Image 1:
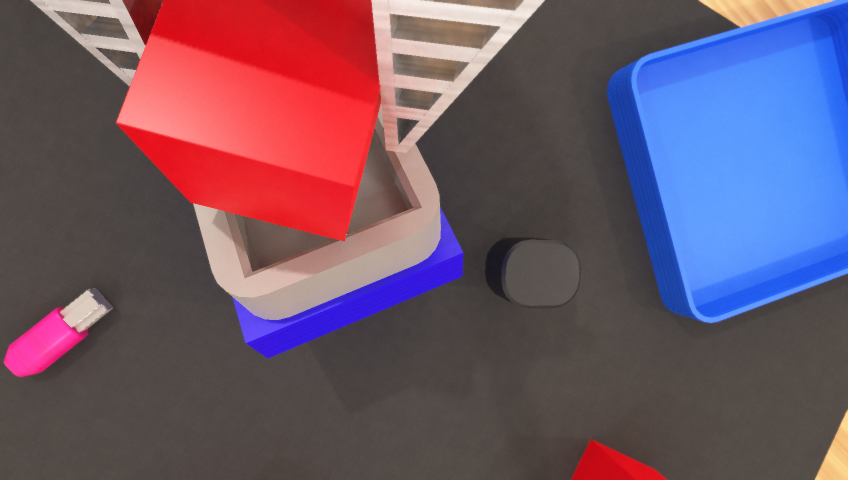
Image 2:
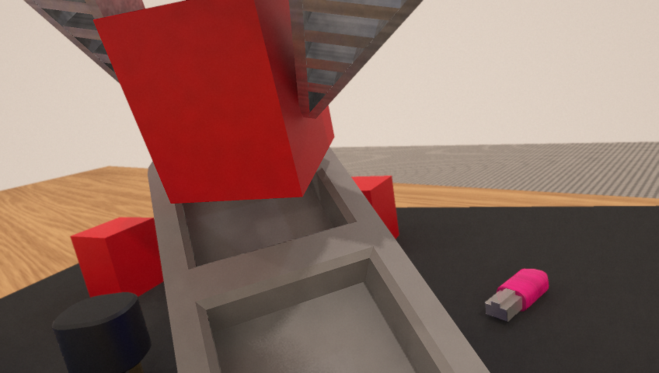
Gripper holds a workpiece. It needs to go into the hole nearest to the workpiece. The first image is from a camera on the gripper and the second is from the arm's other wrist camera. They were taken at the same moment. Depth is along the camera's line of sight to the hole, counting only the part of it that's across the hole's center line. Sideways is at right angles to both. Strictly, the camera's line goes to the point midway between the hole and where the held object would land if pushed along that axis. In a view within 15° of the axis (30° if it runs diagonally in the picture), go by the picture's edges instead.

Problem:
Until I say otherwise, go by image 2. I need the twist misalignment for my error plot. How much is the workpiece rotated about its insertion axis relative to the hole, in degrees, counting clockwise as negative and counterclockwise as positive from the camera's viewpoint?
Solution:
-35°

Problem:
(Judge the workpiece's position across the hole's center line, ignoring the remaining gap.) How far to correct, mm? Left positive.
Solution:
2.2 mm

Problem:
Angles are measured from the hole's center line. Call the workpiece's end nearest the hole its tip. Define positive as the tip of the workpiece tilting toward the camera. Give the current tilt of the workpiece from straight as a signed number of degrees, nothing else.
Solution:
16

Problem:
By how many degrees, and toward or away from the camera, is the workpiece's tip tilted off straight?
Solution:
16 degrees, toward the camera.

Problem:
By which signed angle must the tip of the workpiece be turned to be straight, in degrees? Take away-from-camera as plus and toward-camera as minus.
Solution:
+16°

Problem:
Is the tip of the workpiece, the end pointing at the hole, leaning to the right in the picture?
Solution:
Yes
